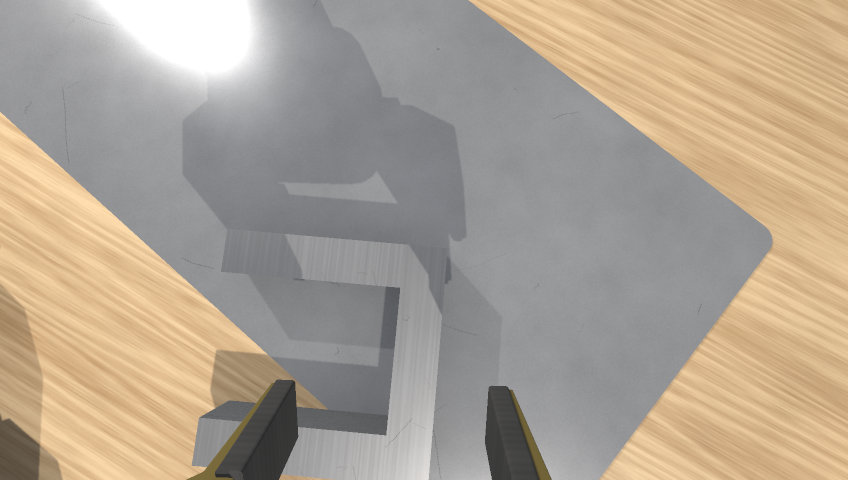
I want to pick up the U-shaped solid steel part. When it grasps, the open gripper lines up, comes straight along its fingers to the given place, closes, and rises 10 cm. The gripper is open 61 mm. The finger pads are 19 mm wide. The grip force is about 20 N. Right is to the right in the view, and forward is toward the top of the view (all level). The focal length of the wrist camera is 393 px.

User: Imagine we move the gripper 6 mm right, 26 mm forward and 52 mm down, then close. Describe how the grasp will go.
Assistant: It's held firmly, and lifts cleanly.

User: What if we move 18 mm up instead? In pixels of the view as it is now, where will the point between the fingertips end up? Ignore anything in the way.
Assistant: [385, 432]

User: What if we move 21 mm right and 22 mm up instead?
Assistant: [462, 437]
